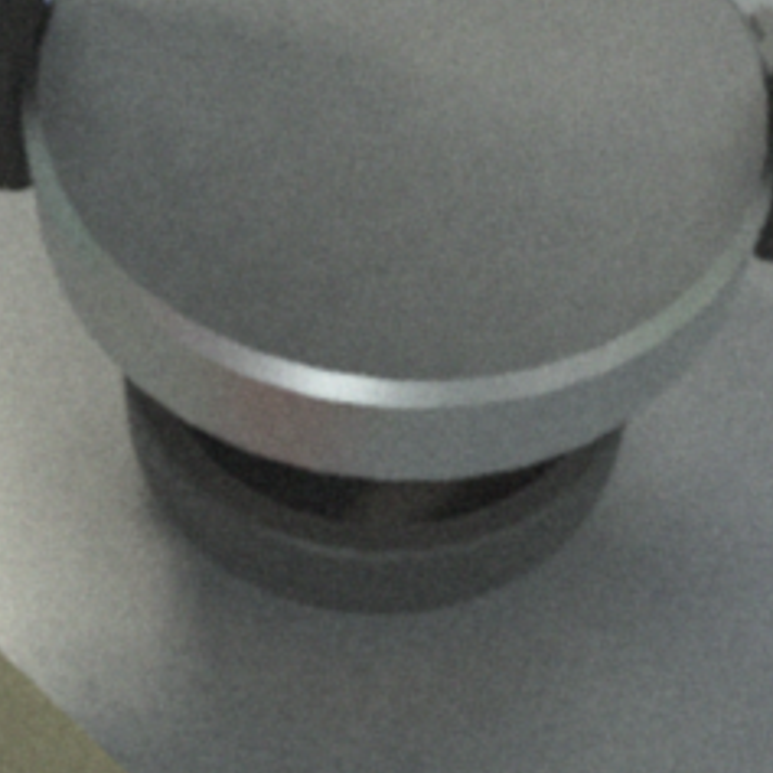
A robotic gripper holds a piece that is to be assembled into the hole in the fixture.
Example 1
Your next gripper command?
It's lined up and straight, so slide it straight in.
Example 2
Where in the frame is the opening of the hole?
[384, 320]
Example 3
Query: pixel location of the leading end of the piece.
[387, 318]
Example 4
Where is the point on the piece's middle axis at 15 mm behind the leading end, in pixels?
[399, 190]
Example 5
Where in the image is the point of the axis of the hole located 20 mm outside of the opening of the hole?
[400, 144]
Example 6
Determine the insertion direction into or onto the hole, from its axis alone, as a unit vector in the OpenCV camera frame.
[-0.10, 0.60, 0.79]
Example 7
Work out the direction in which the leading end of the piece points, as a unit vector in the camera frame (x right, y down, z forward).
[-0.10, 0.60, 0.79]
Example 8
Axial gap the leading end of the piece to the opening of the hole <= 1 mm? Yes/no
Yes
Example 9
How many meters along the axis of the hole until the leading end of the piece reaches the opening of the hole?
0.0002 m
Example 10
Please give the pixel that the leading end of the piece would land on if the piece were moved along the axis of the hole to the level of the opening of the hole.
[387, 319]
